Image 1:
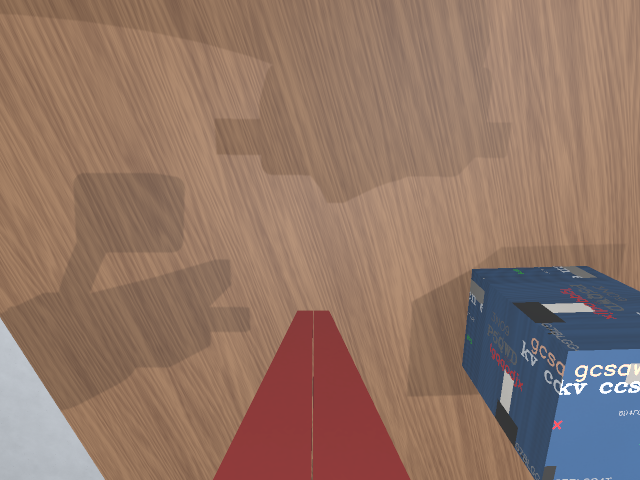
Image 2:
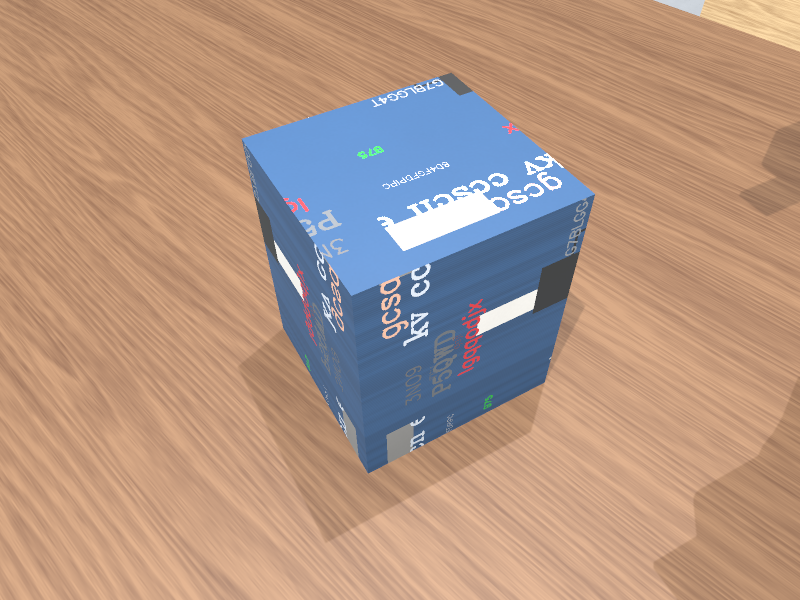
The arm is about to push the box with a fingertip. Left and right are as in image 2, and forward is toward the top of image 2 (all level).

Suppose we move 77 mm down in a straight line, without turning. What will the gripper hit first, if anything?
Nothing
